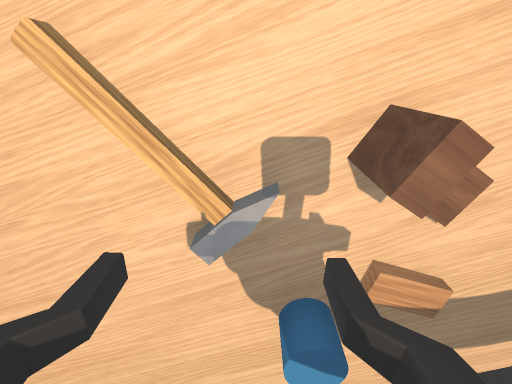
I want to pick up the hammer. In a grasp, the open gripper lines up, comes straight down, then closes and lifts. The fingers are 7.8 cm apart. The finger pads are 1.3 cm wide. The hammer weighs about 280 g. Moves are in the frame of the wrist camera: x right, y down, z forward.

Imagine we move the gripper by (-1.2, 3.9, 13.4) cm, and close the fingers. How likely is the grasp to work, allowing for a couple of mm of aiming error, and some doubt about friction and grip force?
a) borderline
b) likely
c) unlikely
c

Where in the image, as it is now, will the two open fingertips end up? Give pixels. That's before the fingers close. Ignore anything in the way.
(185, 268) and (273, 270)

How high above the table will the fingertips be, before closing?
0.9 cm

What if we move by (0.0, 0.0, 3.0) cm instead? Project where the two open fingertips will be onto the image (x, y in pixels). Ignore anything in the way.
(154, 250) and (309, 253)

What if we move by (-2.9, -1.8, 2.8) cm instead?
(93, 214) and (251, 218)
